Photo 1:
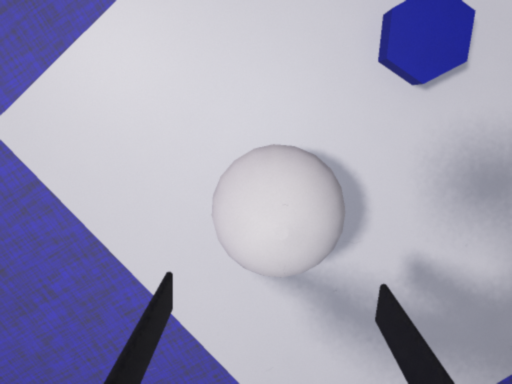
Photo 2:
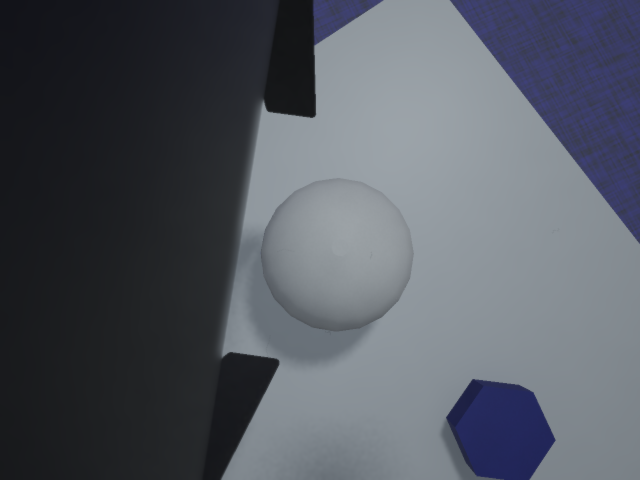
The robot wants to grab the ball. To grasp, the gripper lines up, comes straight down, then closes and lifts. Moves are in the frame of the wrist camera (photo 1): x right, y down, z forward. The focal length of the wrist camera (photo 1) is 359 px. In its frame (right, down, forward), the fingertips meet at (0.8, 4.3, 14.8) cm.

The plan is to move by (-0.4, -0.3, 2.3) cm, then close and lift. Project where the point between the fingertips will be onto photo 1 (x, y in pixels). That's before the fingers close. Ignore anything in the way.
(265, 277)

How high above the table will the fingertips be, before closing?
5.5 cm

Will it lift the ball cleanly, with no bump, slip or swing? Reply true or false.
false
